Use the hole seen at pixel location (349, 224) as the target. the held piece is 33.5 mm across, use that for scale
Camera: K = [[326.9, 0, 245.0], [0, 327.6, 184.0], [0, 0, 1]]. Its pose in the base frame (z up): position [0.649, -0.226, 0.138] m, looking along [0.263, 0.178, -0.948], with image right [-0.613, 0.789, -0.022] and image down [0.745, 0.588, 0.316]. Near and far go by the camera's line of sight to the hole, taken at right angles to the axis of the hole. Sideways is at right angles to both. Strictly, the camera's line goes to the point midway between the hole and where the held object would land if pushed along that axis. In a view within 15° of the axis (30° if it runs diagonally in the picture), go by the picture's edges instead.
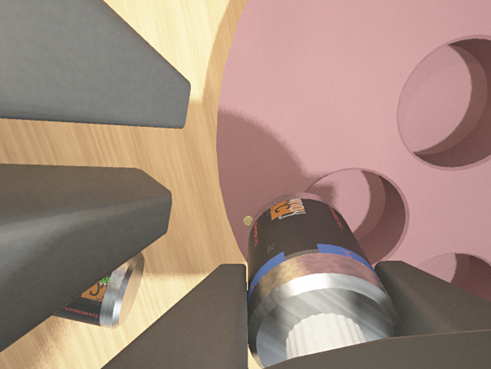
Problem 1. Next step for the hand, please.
Swing the held piece's rear end 3° nearer to the camera, pivoting on its leading end. Move the held piece 18.9 mm to the right and 11.1 mm further from the camera. Then slide it straight in.
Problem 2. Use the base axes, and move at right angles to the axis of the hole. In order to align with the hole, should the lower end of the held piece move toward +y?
yes
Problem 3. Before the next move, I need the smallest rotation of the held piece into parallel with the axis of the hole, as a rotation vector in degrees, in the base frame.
[2, -2, 0]
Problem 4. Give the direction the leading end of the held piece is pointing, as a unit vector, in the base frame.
[-0.04, -0.04, -1.00]
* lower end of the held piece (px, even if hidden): (296,234)
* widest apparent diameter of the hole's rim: 114 px
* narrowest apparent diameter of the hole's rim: 100 px
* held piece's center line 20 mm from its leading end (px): (305,270)
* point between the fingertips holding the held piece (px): (309,284)
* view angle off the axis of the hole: 30°
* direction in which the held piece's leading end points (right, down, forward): [0.01, -0.37, 0.93]
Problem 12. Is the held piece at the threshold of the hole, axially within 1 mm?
no
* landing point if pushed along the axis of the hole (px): (292,220)
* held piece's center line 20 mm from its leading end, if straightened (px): (305,267)
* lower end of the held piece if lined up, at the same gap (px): (359,239)
